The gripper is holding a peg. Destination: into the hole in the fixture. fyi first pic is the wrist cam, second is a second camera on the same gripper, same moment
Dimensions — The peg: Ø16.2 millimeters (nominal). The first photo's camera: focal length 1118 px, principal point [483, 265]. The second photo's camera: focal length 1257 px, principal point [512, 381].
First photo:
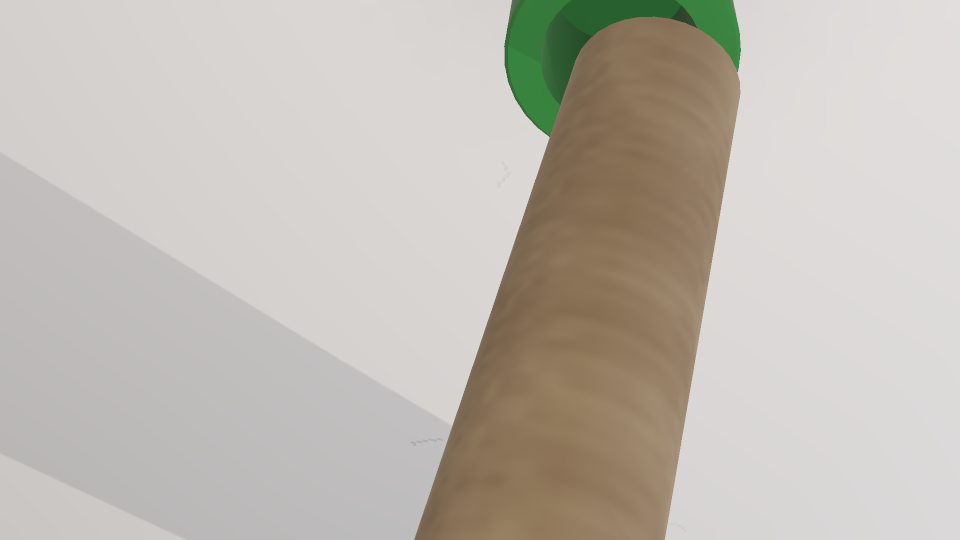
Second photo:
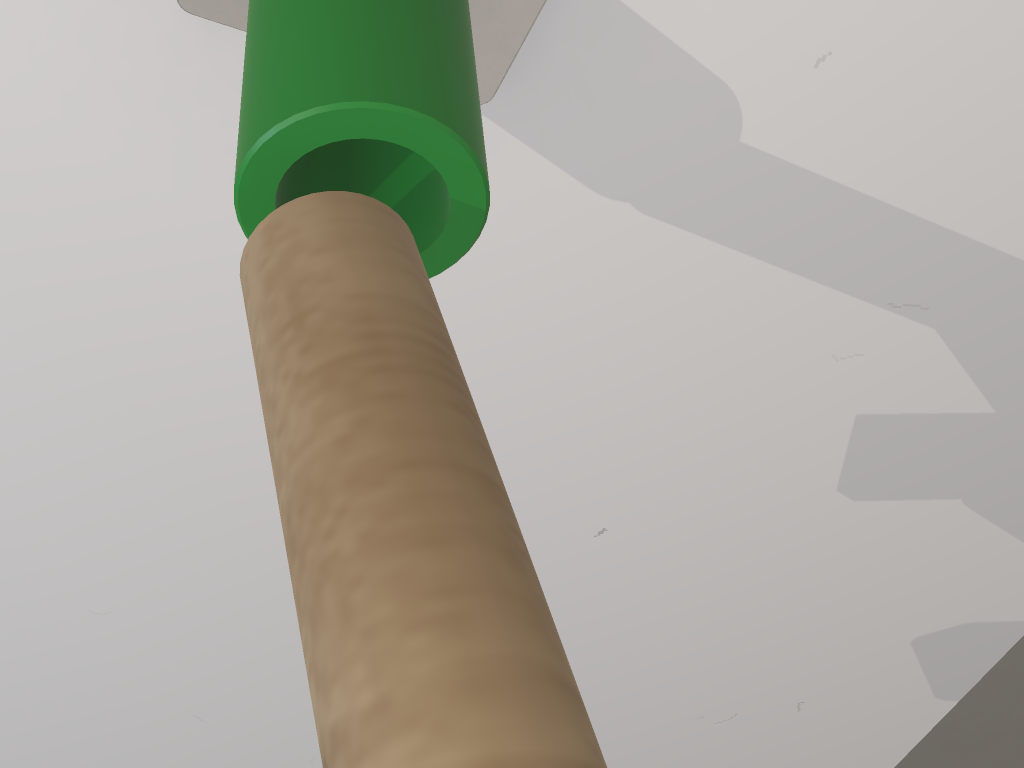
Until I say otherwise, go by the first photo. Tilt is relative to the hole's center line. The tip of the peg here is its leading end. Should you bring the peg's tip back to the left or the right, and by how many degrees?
The left, 11°

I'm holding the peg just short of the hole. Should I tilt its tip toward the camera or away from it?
Away from the camera.

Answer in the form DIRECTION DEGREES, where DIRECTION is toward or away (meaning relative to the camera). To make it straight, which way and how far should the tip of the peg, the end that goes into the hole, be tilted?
away 9

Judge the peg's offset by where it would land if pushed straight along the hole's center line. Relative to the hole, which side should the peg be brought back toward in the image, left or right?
Left

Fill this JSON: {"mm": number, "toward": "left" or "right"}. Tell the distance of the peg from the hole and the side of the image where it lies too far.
{"mm": 3.2, "toward": "right"}
